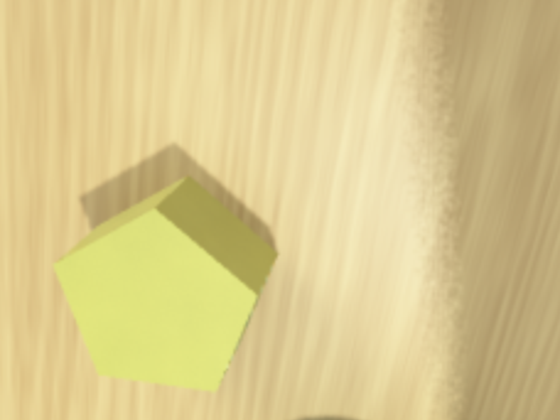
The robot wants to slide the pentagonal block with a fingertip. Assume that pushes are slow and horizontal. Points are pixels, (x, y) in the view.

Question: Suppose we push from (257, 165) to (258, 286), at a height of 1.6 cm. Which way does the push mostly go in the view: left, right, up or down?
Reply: down

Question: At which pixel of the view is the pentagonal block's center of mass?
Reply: (173, 287)

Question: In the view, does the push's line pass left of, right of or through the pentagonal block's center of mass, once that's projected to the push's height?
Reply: Right of it

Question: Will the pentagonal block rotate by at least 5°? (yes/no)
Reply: yes
